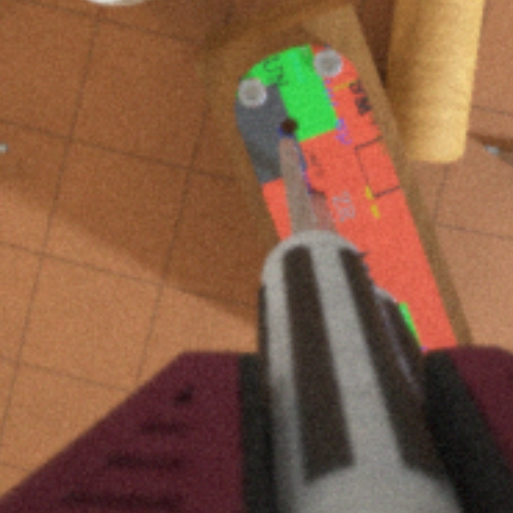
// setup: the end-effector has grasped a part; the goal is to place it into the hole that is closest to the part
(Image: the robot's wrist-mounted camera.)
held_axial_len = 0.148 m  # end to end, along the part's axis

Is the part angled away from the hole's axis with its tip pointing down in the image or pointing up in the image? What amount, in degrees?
0°
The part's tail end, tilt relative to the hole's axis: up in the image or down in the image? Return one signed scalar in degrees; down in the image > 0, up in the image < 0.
0
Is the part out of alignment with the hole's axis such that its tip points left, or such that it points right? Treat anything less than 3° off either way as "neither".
neither
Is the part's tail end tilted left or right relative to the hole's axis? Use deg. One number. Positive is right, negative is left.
-1
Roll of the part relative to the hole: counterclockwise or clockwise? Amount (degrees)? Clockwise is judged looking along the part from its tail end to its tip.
Unclear from this view: probably between 35° clockwise and 7° counterclockwise. I'd look again from closer, or from another side.
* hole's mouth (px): (289, 126)
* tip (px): (286, 145)
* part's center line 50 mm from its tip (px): (299, 205)
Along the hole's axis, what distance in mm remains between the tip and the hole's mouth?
Can't tell exactly from nearly end-on: about 16 to 39 mm. A look from the side would settle it.
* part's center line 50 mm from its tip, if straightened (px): (303, 202)
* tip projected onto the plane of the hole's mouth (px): (281, 125)
